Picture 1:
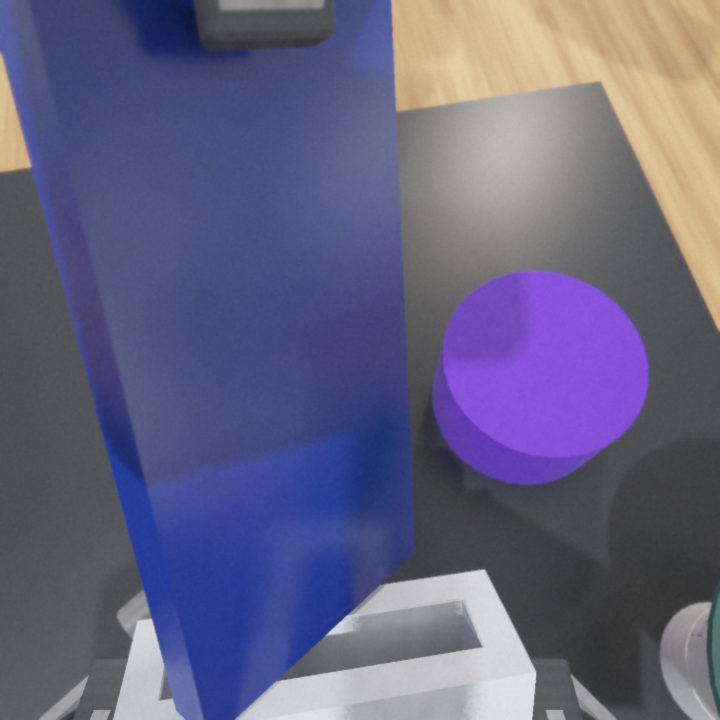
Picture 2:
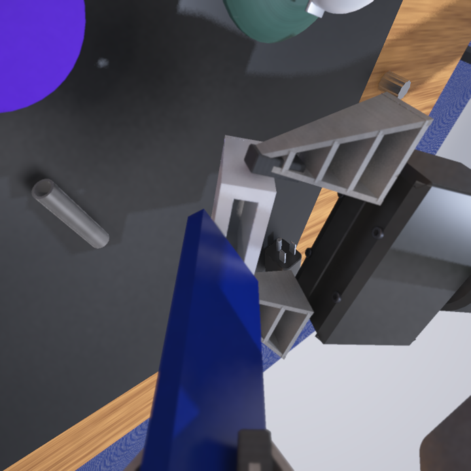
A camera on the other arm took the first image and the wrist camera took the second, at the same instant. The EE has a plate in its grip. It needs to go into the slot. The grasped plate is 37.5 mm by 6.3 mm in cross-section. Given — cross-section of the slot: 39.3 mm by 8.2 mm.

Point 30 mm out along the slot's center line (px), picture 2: (234, 309)
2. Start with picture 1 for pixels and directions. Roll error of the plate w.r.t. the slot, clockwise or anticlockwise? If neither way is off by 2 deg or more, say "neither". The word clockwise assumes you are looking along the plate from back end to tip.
Anticlockwise
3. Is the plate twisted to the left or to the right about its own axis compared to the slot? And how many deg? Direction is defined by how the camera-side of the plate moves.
Right, 40.5 deg
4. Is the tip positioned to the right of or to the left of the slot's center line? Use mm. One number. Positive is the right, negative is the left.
-1.2
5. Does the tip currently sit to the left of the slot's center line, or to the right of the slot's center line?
Left
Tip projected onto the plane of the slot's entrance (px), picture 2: (225, 249)
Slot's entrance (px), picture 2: (235, 248)
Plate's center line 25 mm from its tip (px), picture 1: (290, 459)
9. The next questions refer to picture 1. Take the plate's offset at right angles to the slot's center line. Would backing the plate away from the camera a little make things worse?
Yes
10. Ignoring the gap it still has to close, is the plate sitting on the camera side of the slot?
No
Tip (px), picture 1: (312, 622)
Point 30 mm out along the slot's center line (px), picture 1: (305, 438)
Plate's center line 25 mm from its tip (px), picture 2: (222, 302)
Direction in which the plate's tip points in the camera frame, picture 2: [0.00, -0.60, 0.80]
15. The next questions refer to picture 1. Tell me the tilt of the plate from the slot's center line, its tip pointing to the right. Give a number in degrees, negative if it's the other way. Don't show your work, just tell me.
1.5
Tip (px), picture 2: (225, 250)
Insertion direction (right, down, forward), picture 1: [0.04, 0.93, 0.38]
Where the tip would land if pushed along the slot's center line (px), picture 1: (312, 625)
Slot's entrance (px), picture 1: (323, 644)
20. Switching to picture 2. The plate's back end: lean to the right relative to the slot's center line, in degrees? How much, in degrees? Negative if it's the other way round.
0.0
